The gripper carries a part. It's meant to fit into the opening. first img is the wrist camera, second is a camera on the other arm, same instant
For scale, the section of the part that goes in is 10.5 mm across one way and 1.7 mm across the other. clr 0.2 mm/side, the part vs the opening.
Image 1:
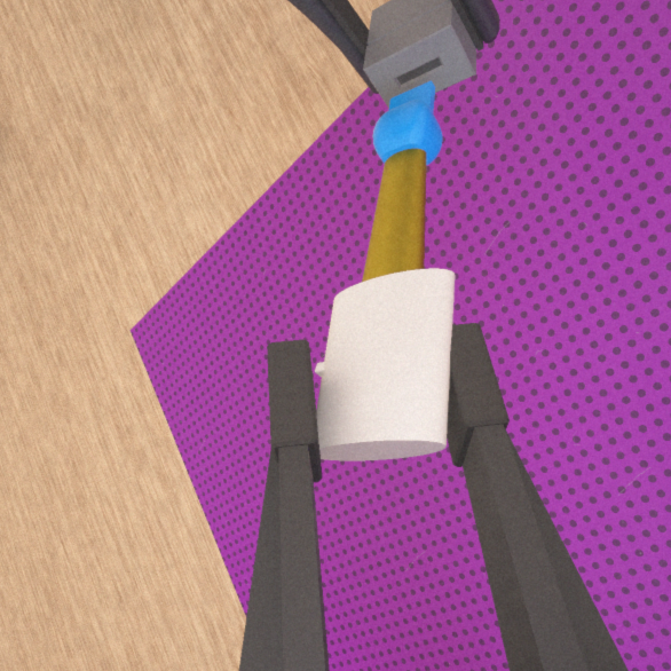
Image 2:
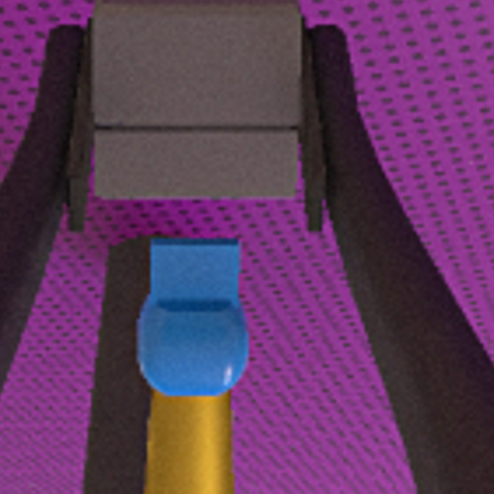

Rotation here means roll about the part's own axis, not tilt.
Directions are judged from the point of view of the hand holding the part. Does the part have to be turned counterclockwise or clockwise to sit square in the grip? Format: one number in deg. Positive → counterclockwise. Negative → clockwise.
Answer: -32

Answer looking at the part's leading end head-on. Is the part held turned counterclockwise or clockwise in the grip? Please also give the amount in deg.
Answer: clockwise, 32°

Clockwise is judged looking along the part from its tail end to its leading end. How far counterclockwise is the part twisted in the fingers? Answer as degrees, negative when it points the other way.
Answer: +32
